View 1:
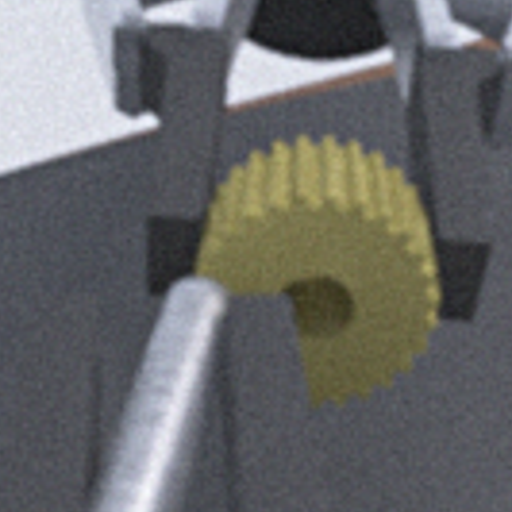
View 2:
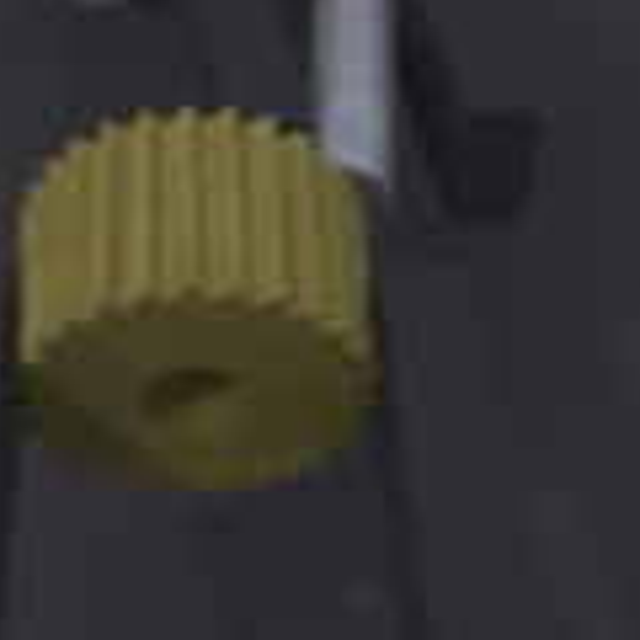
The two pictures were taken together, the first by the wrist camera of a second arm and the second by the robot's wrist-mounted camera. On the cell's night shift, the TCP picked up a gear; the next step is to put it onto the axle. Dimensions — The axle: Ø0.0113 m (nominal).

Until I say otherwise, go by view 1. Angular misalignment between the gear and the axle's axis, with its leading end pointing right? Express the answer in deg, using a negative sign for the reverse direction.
6
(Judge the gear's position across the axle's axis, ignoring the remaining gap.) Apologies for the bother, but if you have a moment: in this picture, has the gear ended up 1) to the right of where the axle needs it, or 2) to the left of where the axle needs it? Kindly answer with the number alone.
1
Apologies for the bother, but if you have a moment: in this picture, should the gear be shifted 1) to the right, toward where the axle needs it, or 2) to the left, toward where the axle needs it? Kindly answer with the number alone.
2
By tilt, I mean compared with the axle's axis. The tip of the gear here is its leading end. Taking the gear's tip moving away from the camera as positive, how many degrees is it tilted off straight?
-9°
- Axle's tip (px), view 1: (203, 308)
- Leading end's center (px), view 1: (316, 308)
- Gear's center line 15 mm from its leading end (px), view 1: (316, 262)
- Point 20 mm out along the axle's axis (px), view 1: (228, 236)
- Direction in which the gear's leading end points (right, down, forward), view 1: [-0.12, 0.55, -0.82]
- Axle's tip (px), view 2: (344, 206)
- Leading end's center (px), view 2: (194, 227)
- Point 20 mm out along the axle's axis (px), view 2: (336, 329)
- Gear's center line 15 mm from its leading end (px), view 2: (195, 333)
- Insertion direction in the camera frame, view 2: [0.10, -0.71, 0.70]
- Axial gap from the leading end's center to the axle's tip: 5 mm
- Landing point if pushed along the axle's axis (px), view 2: (198, 198)
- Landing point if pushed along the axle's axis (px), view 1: (311, 328)
